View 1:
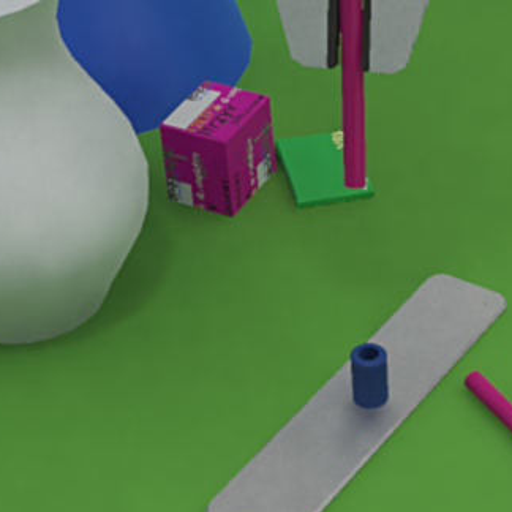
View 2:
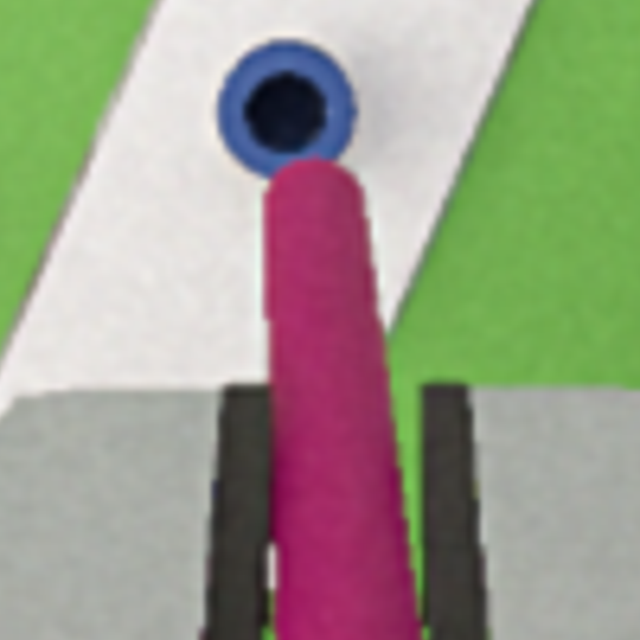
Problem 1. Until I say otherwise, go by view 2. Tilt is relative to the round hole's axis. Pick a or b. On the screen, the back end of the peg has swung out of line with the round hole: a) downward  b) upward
a
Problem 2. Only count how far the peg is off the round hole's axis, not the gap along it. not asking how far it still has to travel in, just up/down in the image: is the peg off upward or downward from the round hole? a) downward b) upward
a
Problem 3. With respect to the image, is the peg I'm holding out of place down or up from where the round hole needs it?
down
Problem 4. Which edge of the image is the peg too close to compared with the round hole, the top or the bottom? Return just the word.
bottom
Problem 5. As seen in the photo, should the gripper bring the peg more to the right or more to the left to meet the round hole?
It should bring it more to the left.
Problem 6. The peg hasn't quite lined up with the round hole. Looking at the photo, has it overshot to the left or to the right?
It has overshot to the right.
